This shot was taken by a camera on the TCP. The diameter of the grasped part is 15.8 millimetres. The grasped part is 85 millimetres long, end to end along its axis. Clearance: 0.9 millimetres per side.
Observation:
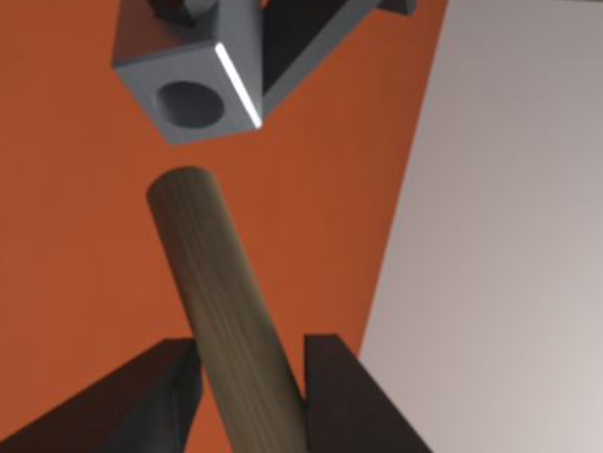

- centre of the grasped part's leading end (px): (180, 186)
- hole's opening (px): (189, 106)
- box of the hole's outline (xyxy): [153, 81, 224, 128]
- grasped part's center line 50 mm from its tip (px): (256, 391)
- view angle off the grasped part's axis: 54.8°
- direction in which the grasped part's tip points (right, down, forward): [-0.38, -0.84, 0.39]
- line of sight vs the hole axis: 49.6°
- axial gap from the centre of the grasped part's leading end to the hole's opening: 28.4 mm
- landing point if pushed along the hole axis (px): (187, 88)
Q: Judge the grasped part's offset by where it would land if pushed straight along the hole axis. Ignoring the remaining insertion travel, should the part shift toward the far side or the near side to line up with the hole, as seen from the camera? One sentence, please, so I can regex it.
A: It should shift toward the far side.
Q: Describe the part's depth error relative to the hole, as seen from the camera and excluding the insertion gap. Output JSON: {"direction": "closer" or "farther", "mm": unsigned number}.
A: {"direction": "closer", "mm": 6.3}
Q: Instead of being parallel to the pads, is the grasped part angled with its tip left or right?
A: left
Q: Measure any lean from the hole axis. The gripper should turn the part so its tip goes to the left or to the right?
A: So the tip goes to the right.
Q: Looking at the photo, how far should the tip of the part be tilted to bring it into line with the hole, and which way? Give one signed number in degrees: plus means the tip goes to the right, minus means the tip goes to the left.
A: 19.8°
